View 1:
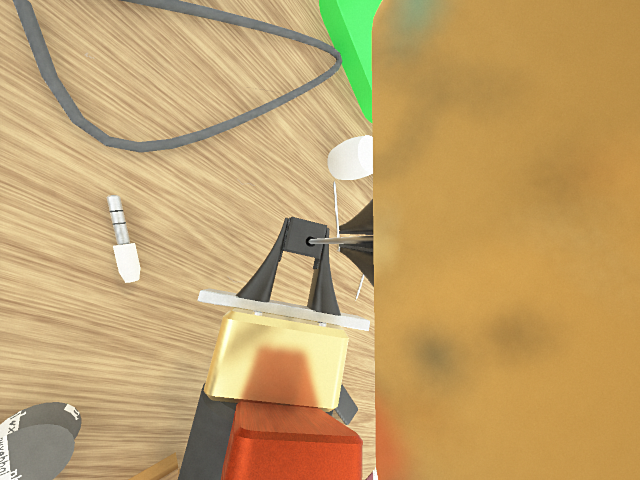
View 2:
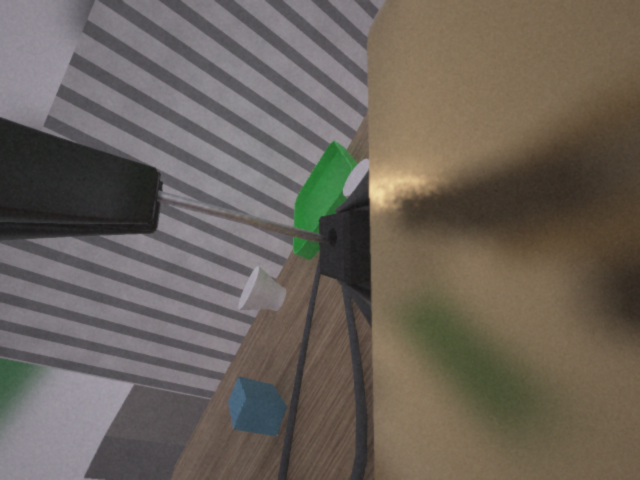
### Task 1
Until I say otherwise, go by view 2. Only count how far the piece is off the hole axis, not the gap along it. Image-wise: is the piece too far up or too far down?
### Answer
Too far down
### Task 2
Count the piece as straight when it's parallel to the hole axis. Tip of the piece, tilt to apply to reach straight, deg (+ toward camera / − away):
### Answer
-3°
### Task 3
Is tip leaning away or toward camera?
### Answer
toward
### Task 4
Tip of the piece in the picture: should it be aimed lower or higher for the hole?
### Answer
higher
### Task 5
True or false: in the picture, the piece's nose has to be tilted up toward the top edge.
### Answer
True
